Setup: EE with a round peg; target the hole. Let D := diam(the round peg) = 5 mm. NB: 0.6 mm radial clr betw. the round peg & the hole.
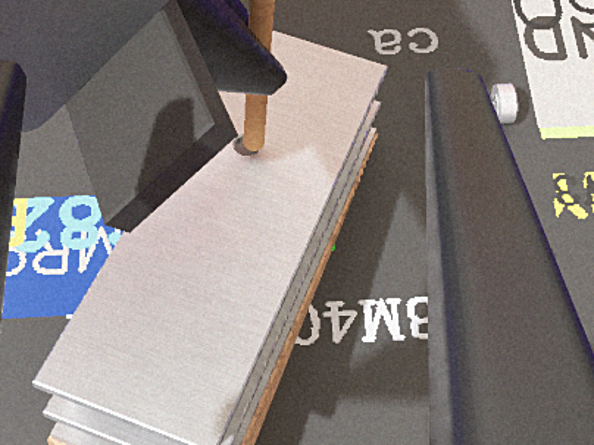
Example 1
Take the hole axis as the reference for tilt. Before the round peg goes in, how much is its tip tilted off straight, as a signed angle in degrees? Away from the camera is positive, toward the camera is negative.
+3°
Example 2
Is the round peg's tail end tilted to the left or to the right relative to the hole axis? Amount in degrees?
right, 1 degree
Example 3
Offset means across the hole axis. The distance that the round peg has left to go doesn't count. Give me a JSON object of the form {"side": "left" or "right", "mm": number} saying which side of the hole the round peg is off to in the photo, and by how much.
{"side": "right", "mm": 1.6}
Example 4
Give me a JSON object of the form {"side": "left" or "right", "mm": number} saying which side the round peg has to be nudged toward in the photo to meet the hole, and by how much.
{"side": "left", "mm": 1.6}
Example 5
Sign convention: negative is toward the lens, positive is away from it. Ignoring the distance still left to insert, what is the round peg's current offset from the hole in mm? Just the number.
-1.4
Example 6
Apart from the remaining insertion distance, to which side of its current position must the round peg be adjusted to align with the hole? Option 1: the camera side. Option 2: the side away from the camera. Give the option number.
2
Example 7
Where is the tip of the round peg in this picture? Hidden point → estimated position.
(253, 144)
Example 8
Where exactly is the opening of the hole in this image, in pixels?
(247, 144)
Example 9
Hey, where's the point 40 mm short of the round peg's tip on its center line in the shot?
(260, 29)
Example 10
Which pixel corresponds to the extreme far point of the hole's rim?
(247, 134)
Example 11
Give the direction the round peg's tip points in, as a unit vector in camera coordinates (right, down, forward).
[-0.08, 0.60, 0.80]
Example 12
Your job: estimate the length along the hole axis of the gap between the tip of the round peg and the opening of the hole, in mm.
2.0 mm
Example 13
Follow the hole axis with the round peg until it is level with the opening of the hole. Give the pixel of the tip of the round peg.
(253, 149)
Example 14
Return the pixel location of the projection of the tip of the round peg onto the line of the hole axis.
(247, 139)
